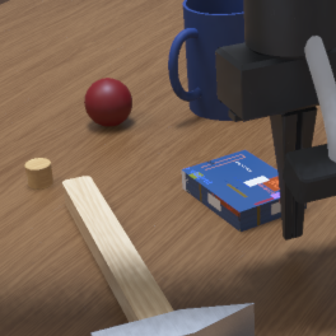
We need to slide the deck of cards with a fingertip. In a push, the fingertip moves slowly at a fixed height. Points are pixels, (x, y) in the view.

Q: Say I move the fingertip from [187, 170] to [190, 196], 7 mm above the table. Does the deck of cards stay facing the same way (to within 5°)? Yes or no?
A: No
